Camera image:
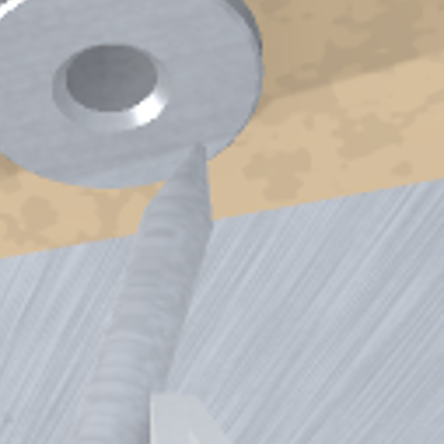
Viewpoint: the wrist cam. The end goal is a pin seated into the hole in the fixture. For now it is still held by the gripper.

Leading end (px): [200, 147]
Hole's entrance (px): [111, 88]
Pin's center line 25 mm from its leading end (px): [118, 411]
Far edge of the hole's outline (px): [112, 121]
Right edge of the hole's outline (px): [157, 86]
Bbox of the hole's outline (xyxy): [65, 54, 157, 121]
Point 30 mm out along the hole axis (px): [108, 409]
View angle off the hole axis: 43°
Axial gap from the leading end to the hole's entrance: 3 mm
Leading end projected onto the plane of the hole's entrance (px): [199, 116]
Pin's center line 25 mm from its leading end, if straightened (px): [209, 416]
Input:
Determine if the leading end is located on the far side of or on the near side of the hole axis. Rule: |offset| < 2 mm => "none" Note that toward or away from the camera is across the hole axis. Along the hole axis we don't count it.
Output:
Far side
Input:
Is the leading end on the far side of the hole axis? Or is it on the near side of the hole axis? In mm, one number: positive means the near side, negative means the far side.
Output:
-3
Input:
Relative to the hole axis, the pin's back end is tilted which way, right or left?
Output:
Left
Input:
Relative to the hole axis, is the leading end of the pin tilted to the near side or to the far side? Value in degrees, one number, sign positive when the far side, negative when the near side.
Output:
0
